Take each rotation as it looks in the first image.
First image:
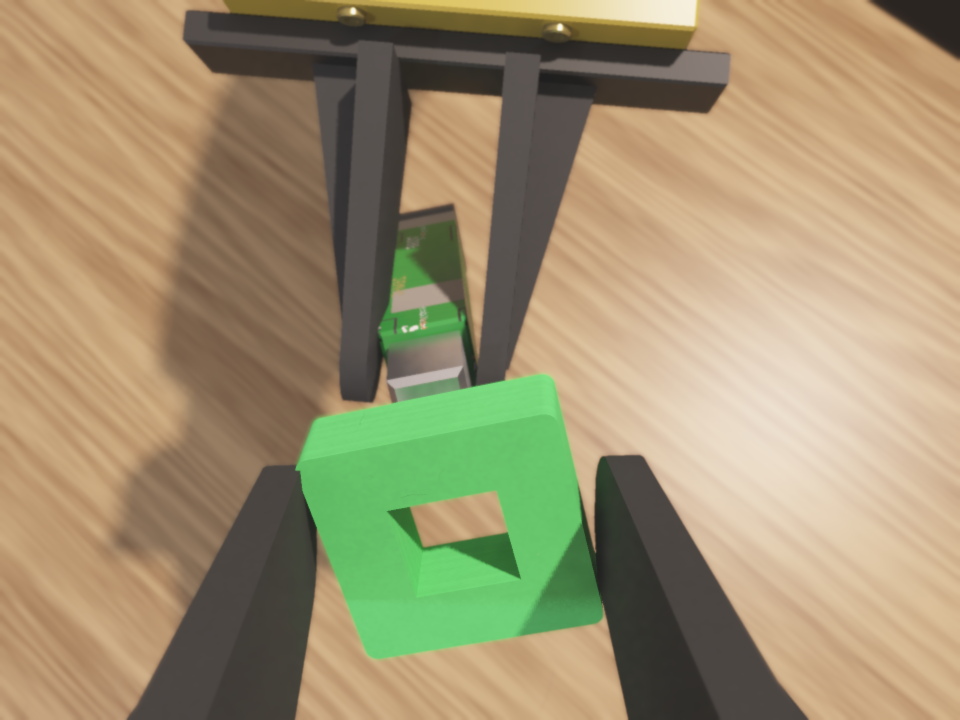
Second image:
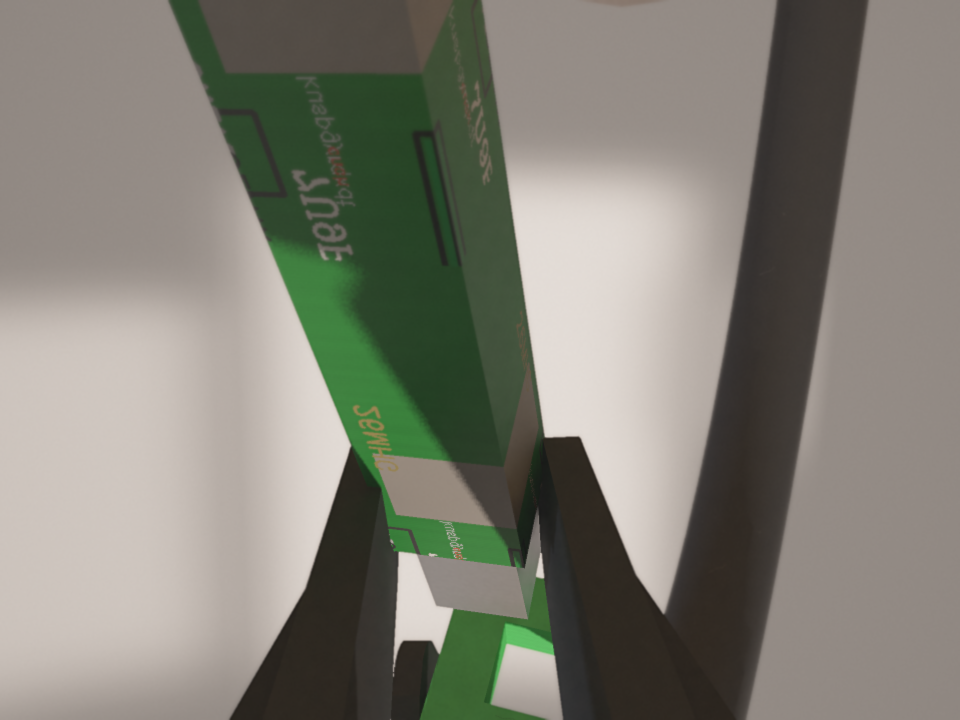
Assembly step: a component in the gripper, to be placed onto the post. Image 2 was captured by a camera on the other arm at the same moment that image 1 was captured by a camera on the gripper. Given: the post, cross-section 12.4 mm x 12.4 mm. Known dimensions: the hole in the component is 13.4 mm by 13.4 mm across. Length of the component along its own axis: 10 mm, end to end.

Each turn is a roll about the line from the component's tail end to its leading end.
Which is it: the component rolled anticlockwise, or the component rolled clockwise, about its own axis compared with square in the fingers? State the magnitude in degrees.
13° anticlockwise
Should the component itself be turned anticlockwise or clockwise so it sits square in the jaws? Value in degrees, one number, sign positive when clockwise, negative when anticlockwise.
13
